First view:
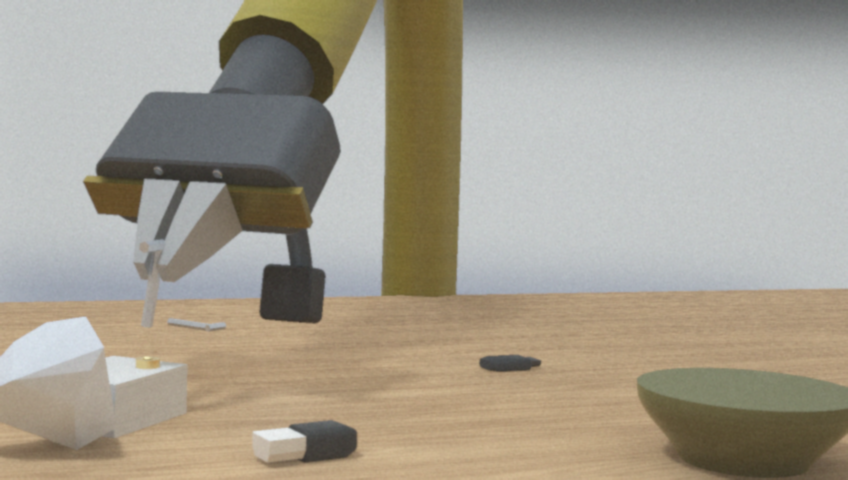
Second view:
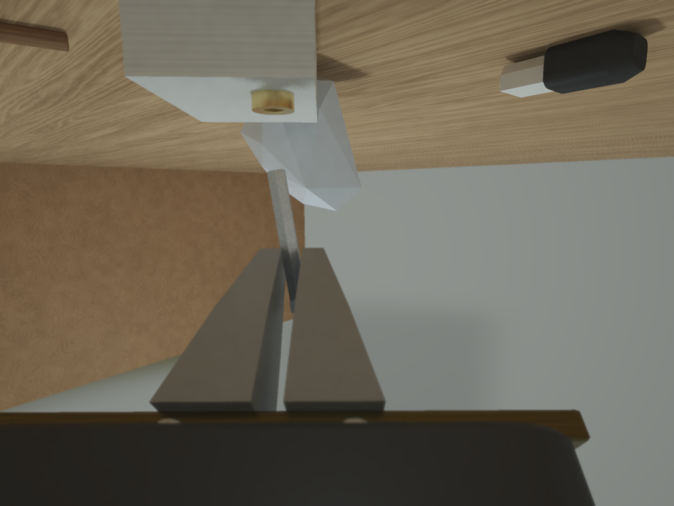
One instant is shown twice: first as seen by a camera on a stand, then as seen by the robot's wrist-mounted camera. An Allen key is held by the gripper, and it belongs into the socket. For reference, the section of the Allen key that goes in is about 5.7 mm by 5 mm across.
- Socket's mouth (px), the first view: (147, 358)
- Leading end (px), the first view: (146, 326)
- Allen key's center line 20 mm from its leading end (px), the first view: (152, 287)
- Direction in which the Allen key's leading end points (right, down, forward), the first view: [-0.18, 0.98, 0.12]
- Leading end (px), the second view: (275, 170)
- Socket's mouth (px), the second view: (273, 111)
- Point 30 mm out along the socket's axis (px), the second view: (276, 216)
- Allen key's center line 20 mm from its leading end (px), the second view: (287, 236)
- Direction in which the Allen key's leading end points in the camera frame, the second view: [-0.15, -0.98, -0.15]
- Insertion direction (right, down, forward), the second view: [0.00, -0.99, -0.15]
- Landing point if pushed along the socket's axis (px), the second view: (274, 112)
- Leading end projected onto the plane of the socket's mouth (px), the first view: (146, 359)
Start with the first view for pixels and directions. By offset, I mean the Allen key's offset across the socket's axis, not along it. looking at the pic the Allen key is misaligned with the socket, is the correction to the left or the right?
to the right
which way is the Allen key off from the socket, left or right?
left
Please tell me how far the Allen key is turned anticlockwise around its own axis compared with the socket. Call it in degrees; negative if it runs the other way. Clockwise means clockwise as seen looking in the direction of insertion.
3
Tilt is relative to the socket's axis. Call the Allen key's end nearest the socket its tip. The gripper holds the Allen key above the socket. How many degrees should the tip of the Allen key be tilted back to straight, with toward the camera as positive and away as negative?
+4°
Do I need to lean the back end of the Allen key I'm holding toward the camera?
No.
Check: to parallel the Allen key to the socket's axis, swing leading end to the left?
No
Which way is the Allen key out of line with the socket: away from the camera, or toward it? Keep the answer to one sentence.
It is out of line toward the camera.
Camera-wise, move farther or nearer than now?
Farther
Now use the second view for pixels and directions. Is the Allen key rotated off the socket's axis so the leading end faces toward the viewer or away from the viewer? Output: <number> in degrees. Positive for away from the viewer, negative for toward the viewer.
2
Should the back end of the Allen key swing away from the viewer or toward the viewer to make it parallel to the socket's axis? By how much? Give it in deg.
Away, 2 deg
